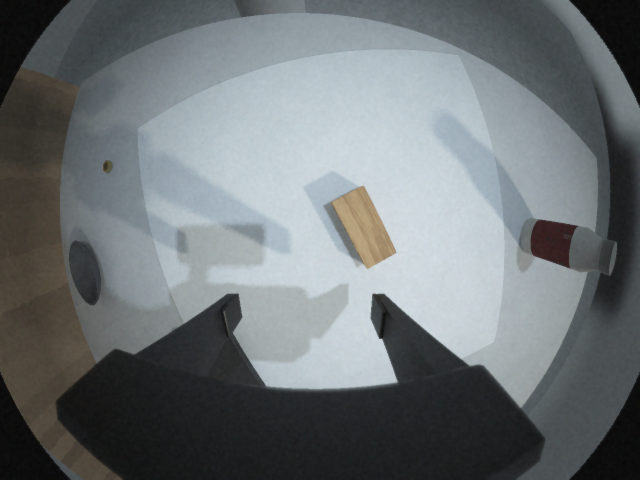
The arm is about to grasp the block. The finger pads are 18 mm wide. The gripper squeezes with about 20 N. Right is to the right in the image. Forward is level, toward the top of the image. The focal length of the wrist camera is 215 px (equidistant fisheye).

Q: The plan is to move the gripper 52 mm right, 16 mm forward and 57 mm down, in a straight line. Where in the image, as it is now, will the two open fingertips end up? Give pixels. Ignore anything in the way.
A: [320, 259] and [412, 257]

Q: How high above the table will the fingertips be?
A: -11 mm

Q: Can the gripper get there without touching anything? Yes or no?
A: No

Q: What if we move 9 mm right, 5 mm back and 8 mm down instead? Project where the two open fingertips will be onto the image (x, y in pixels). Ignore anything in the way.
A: [257, 308] and [380, 306]

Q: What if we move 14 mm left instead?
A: [221, 303] and [348, 306]

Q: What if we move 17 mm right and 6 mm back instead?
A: [266, 315] and [394, 312]

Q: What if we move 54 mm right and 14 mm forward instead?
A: [324, 287] and [447, 280]

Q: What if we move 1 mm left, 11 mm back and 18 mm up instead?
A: [232, 334] and [373, 336]

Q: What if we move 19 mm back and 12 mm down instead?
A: [249, 320] and [365, 320]

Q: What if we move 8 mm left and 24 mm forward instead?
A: [225, 271] and [361, 271]
